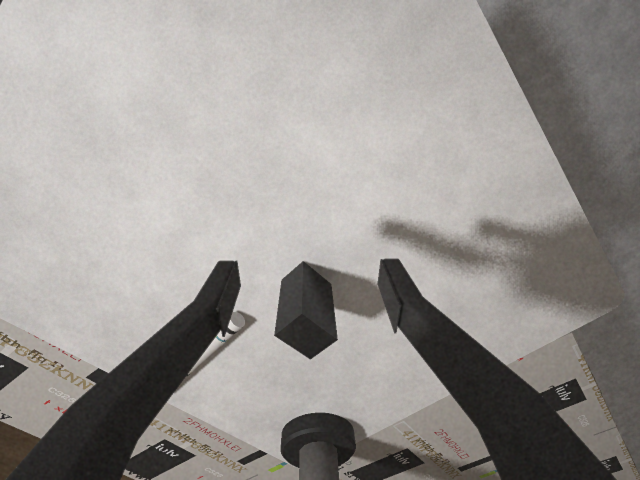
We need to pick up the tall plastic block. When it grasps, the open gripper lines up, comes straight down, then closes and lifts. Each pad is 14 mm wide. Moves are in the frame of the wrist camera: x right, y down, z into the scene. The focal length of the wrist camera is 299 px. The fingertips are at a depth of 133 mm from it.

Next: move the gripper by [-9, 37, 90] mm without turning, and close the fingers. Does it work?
Yes

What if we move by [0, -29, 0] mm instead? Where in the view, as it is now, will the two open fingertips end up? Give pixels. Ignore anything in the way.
[239, 208] and [378, 207]

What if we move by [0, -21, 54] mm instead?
[262, 230] and [361, 229]
